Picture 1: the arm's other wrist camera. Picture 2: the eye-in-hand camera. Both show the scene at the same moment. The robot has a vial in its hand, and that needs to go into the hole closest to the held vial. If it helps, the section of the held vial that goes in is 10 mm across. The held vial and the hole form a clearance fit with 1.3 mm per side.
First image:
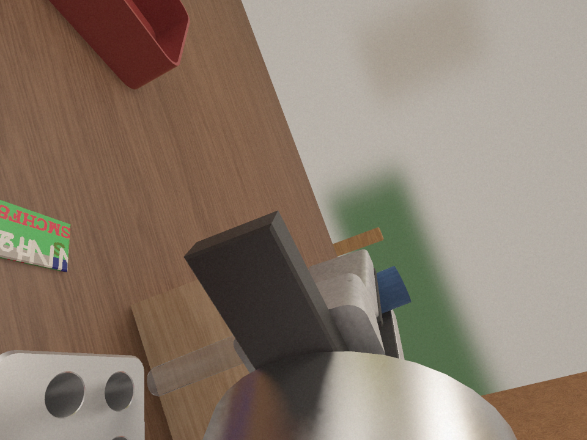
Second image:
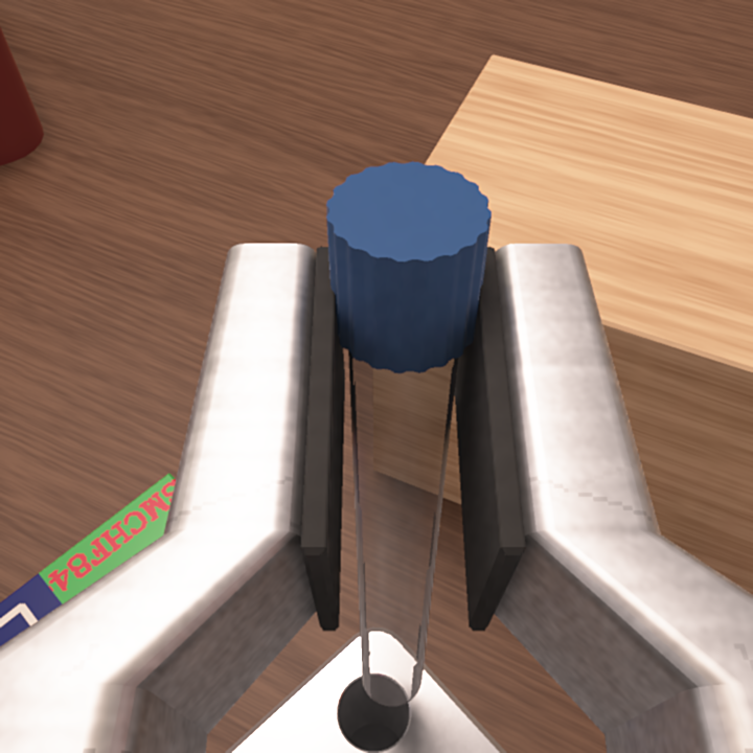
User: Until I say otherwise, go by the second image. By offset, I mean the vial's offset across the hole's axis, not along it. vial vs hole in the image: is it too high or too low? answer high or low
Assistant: high
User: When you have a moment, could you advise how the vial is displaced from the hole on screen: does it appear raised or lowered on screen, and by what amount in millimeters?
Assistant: Raised, 2.8 mm
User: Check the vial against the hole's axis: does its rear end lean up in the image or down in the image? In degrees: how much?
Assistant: up, 7°
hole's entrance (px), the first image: [120, 390]
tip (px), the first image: [155, 382]
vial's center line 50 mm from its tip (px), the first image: [280, 332]
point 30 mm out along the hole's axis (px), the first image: [189, 369]
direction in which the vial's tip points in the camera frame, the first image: [-0.91, 0.40, 0.13]
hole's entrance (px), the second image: [373, 711]
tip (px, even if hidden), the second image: [391, 677]
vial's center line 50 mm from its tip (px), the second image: [397, 516]
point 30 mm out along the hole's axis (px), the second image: [373, 665]
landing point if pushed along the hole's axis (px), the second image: [390, 695]
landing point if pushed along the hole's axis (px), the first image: [129, 390]
